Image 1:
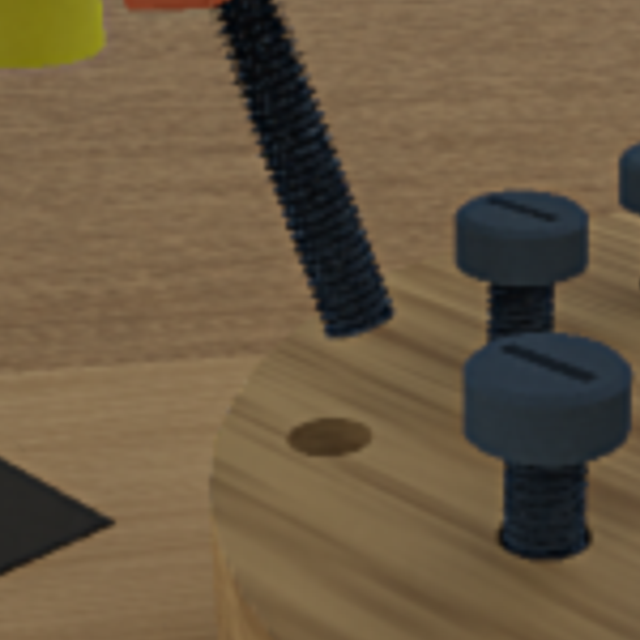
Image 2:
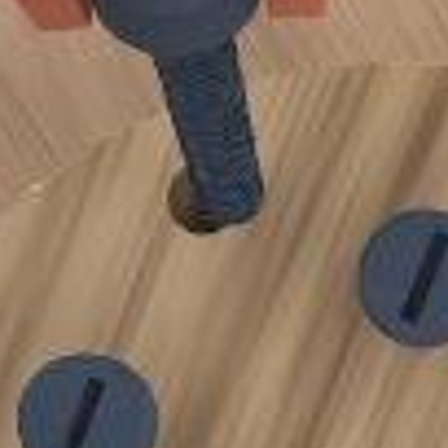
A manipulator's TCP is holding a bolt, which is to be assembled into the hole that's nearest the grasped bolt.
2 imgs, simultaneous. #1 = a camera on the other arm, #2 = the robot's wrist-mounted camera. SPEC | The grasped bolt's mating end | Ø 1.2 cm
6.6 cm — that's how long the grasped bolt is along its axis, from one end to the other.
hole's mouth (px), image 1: [329, 437]
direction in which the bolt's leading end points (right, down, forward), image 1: [0.31, 0.92, 0.23]
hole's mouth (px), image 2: [202, 198]
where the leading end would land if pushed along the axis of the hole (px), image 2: [242, 211]
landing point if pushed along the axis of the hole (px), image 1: [363, 419]
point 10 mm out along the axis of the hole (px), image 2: [194, 189]
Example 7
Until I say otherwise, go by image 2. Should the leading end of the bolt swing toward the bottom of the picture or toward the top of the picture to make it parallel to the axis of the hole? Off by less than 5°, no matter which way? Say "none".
up
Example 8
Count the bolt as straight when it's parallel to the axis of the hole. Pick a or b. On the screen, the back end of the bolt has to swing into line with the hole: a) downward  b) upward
a
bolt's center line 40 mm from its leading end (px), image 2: [196, 56]
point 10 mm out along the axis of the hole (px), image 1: [327, 378]
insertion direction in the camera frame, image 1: [-0.02, 0.93, 0.36]
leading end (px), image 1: [361, 325]
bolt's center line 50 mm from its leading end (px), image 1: [249, 17]
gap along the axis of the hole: 16.3 mm
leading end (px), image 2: [230, 197]
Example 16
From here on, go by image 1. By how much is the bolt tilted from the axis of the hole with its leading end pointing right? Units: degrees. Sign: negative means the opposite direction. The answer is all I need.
+18
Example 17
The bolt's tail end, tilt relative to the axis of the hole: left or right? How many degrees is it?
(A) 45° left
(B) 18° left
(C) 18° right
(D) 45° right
B
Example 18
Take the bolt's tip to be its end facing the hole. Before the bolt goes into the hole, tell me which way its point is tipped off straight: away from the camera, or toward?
Toward
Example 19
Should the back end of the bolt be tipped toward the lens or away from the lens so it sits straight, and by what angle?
Toward the lens, 9°
